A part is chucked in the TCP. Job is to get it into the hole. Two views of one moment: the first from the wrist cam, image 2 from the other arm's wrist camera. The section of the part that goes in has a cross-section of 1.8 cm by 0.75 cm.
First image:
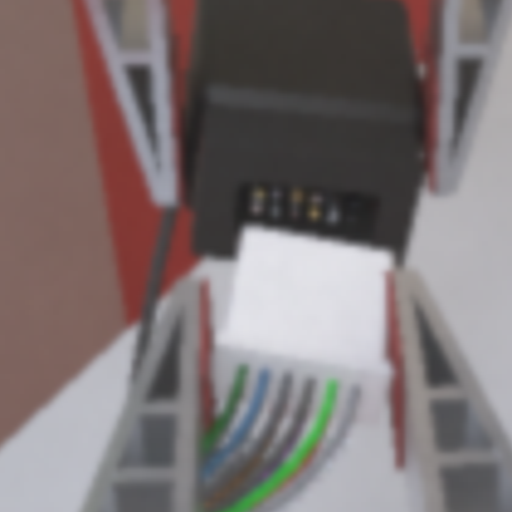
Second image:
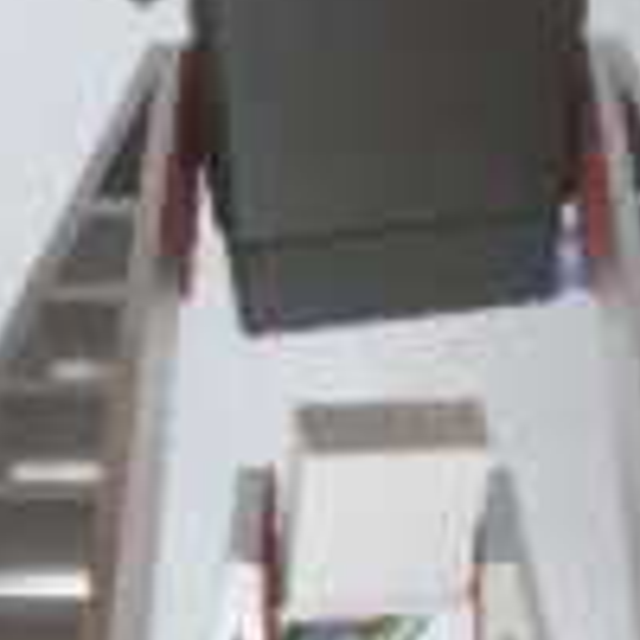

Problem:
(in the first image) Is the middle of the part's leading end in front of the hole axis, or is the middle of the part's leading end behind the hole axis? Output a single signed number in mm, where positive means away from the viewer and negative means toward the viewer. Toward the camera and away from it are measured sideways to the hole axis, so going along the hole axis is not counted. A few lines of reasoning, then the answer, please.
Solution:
The first image: leading end at (314,263), hole at (306,213)
The second image: leading end at (394,425), hole at (386,259)
Let g be the gap along the axis, d the offset away from the first image's camera, and s the offset to the right in the first image
s ≈ 0.6 mm
In the first image it looks 6.0 mm out along the axis: 0.6 g + 0.8 d = 6.0
In the second image it looks 15.4 mm out along the axis: 0.8 g - 0.6 d + 0.03 s = 15.4
Solving: g = 15.9 mm, d = -4.4 mm
=> -4.4
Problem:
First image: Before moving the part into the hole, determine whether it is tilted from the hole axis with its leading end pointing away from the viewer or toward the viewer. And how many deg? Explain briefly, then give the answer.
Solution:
Leading end at (314,263)
20 mm back along its center line: (299,375)
If it were straight, that would be at (322,376)
The difference has a component of 1.3 px toward the viewer
At about 6.74 px/mm, that's 1.3 / 6.74 = 0.2 mm
Its back end leans asin(0.2 / 20) = 1° that way, so its leading end points away from the viewer
=> Away, 1°
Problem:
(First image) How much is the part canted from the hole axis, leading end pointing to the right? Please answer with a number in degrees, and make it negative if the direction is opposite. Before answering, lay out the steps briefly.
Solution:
Leading end at (314,263)
20 mm back along its center line: (299,375)
If it were straight, that would be at (322,376)
The difference has a component of 23.2 px to the left
At about 9.03 px/mm, that's 23.2 / 9.03 = 2.6 mm
Its back end leans asin(2.6 / 20) = 7° that way, so its leading end points to the right
=> 7
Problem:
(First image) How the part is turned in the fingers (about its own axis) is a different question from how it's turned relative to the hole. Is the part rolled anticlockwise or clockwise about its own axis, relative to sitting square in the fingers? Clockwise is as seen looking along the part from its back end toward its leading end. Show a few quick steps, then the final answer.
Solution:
Across its leading end, its midline runs from (241,249) to (388,276)
Square in the fingers, that would run from (240,261) to (389,265)
So it's rolled about 11° clockwise
=> Clockwise
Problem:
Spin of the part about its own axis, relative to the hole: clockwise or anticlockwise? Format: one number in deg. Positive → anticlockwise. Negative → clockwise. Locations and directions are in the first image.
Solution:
0
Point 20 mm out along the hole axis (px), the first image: (312,313)
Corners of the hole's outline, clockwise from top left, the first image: (239,180), (382,195), (371,244), (231,231)
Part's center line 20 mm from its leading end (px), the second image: (371,575)
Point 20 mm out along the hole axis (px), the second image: (389,425)
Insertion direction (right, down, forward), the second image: [-0.02, -0.83, -0.55]
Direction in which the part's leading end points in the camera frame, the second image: [0.11, -0.83, -0.55]
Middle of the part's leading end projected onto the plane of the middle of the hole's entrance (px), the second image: (391,289)
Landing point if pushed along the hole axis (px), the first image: (309,184)
